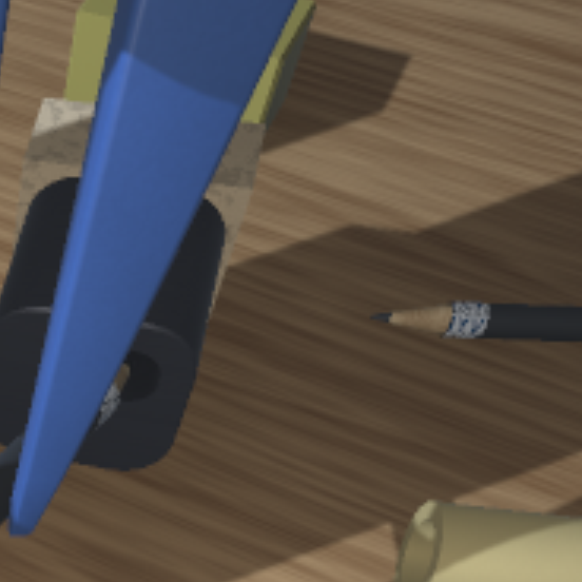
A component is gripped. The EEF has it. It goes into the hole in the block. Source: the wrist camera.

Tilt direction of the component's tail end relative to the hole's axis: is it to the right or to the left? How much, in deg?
left, 15°
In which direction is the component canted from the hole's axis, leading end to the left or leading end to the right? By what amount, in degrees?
right, 15°
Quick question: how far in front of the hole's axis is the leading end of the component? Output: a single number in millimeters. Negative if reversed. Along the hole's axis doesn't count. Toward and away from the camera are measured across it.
3.8
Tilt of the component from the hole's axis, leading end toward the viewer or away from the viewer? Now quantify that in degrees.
away, 21°
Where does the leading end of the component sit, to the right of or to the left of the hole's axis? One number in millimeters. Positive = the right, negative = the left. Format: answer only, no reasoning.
0.3
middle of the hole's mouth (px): (127, 376)
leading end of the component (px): (132, 362)
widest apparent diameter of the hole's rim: 68 px
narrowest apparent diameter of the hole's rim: 51 px
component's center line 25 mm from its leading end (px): (78, 413)
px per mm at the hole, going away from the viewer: 4.1
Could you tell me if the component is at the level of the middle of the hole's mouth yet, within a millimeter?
yes
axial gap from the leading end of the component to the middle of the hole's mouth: 0.3 mm
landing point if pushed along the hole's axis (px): (132, 361)
